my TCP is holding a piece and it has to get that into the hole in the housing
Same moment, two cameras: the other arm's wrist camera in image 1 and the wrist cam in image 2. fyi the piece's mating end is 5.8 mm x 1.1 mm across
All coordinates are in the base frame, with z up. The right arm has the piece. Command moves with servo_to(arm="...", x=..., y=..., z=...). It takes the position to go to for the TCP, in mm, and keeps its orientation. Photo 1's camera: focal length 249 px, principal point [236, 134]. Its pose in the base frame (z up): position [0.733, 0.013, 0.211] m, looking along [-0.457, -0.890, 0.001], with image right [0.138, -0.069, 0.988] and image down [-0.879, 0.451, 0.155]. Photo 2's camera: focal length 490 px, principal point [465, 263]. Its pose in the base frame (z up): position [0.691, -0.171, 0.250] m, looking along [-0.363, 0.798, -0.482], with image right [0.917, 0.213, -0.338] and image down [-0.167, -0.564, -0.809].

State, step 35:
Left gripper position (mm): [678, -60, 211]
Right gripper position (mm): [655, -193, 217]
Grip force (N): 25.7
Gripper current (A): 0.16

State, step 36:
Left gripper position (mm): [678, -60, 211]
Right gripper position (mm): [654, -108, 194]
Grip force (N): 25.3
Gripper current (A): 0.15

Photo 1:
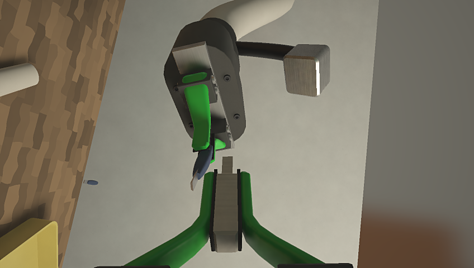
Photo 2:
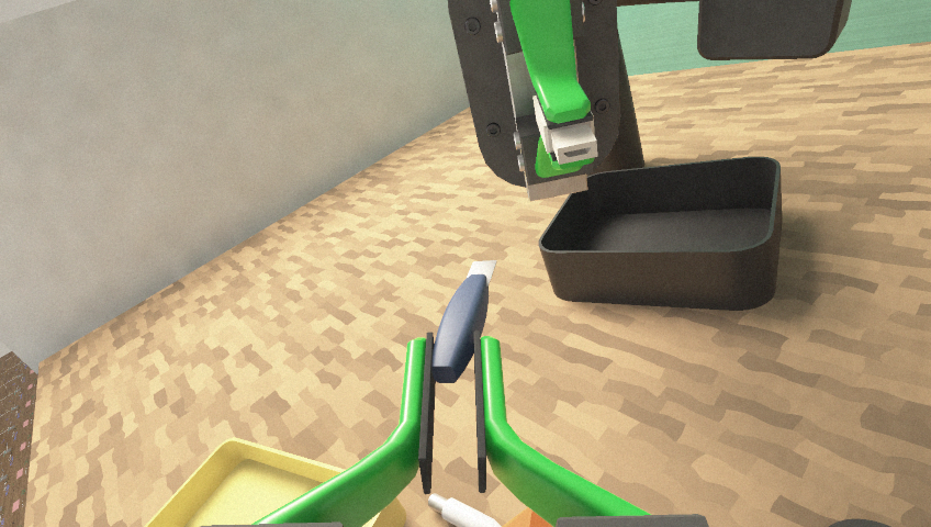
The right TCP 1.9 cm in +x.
servo_to(arm="right", x=673, y=-108, z=194)
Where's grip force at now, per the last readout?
25.3 N
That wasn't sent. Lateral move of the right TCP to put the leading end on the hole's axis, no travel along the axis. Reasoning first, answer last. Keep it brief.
Now at [654, -108, 194]
Move by [26, 4, 15]
x: 654 + 26 = 680
y: -108 + 4 = -104
z: 194 + 15 = 209
=> servo_to(arm="right", x=680, y=-104, z=209)
